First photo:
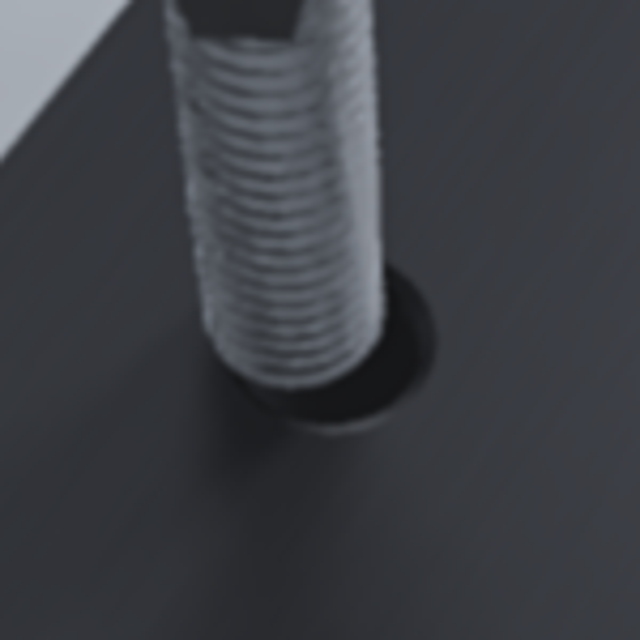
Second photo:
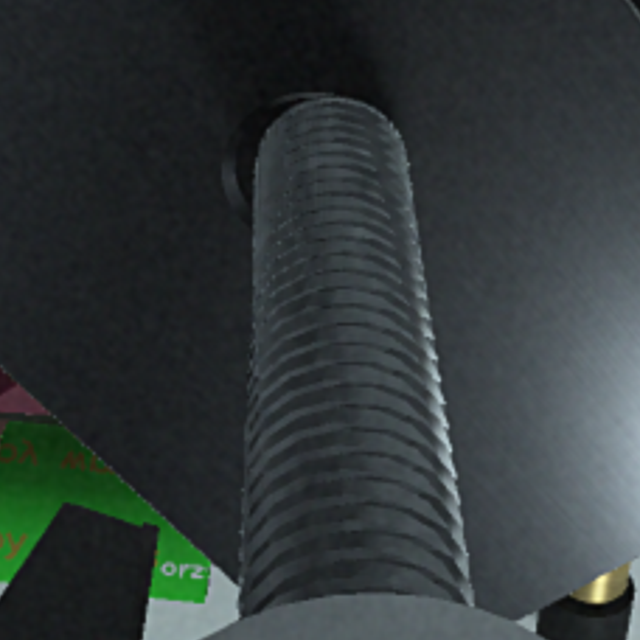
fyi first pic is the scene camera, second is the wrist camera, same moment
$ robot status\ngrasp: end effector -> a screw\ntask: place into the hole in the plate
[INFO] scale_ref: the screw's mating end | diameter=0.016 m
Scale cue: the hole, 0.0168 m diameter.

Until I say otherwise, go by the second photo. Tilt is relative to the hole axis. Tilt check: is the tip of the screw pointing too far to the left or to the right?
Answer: left

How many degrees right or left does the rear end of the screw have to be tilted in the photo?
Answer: 2.1° left.

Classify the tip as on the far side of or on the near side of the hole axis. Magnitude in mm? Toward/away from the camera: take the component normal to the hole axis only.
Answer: Near side, 2.9 mm

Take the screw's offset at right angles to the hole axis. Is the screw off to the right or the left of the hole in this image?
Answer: The right

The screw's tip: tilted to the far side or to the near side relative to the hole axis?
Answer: Far side

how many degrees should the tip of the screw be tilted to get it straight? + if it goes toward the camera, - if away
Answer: +2.1°

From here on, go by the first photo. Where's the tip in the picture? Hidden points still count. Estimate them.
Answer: [293, 316]

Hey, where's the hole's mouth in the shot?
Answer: [330, 338]

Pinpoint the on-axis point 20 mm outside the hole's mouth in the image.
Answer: [333, 218]

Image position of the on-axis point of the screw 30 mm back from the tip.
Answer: [277, 119]

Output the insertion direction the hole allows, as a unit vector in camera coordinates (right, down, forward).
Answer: [0.00, 0.52, 0.86]

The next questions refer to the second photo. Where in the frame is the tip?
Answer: [331, 161]

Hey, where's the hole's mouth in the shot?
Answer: [312, 174]

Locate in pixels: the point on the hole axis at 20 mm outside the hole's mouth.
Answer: [308, 277]

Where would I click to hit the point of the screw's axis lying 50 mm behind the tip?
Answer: [347, 460]

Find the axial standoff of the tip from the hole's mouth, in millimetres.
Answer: 2.4 mm

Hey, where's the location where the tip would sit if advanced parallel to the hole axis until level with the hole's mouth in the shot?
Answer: [331, 150]

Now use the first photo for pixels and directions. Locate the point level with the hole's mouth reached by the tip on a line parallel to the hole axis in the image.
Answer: [293, 330]
